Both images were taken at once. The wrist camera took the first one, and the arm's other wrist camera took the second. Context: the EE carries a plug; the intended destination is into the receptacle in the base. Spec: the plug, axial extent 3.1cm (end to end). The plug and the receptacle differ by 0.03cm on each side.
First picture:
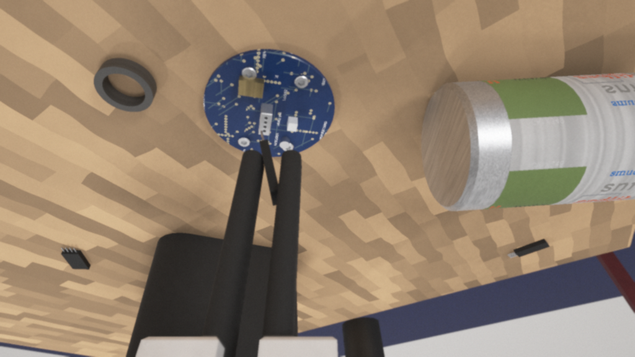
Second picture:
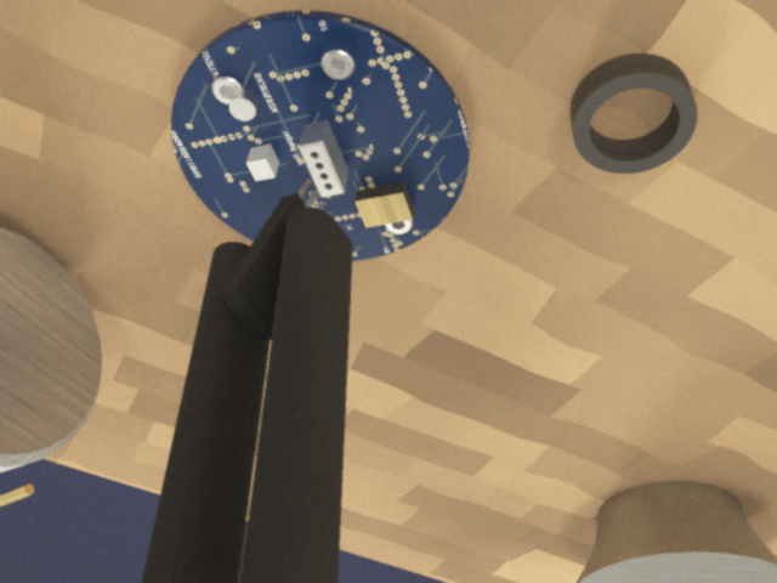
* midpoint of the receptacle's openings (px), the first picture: (265, 125)
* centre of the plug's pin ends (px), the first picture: (262, 137)
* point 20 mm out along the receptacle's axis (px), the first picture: (263, 157)
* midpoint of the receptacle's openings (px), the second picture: (321, 171)
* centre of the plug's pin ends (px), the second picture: (319, 197)
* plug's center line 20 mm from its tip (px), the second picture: (275, 270)
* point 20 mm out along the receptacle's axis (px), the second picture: (305, 243)
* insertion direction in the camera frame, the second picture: [0.08, -0.73, 0.68]
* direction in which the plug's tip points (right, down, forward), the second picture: [0.30, -0.69, 0.66]
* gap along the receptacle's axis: 8.0 mm
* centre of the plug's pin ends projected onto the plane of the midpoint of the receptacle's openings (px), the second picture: (325, 170)
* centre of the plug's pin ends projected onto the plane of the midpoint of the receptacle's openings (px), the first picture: (263, 125)
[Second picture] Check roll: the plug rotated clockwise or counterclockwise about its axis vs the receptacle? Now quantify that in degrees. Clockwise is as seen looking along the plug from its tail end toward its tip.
13 degrees counterclockwise
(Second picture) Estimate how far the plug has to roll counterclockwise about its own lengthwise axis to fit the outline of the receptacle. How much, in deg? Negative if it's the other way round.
-13
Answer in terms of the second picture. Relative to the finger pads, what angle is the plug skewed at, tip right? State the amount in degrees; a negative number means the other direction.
15
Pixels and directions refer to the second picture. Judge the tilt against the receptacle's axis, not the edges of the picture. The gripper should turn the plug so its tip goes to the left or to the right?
So the tip goes to the left.
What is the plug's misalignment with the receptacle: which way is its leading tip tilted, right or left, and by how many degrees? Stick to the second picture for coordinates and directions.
Right, 13 degrees
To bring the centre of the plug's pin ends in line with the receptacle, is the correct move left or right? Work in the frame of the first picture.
right
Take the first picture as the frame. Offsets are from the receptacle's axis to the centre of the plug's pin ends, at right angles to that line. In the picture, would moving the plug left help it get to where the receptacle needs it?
No
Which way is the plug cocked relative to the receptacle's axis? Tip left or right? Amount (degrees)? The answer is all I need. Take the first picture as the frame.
12 degrees left
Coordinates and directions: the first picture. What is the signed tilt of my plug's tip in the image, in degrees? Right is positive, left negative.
-12°
